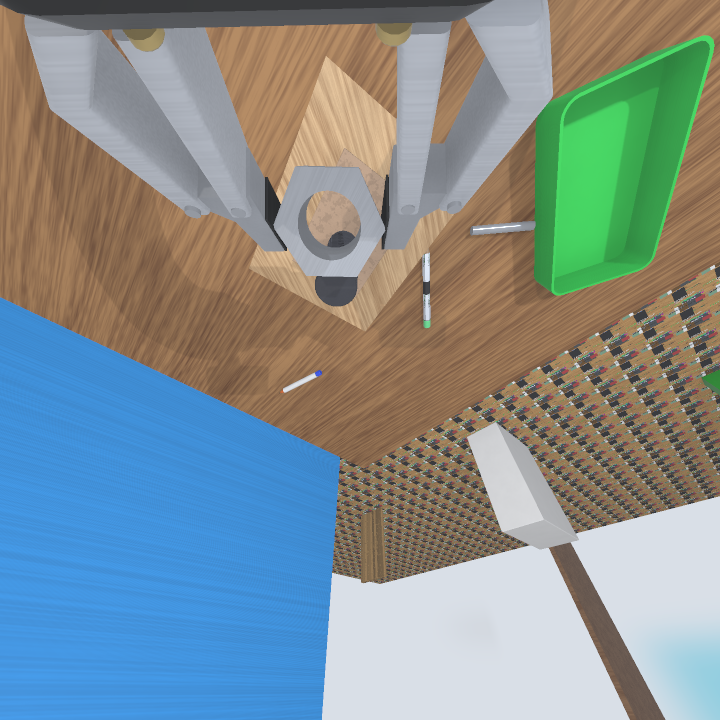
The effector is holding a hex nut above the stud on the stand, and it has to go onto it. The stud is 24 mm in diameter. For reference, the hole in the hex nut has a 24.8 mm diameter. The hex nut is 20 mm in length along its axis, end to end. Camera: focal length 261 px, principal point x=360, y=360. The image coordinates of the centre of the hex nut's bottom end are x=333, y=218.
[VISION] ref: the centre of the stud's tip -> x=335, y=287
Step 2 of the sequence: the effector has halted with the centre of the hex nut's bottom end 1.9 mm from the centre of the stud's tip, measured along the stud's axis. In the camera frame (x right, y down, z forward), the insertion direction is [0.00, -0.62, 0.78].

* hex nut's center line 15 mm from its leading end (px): x=330, y=225
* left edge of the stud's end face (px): x=316, y=281
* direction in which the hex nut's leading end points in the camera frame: [0.00, -0.61, 0.80]
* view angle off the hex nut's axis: 10°
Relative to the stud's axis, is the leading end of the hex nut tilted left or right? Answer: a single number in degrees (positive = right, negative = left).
0
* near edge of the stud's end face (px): x=341, y=268
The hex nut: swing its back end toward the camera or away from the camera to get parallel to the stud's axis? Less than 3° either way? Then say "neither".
neither
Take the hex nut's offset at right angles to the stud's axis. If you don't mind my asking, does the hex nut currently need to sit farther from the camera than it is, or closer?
farther
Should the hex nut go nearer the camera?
No
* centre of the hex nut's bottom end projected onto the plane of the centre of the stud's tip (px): x=334, y=218
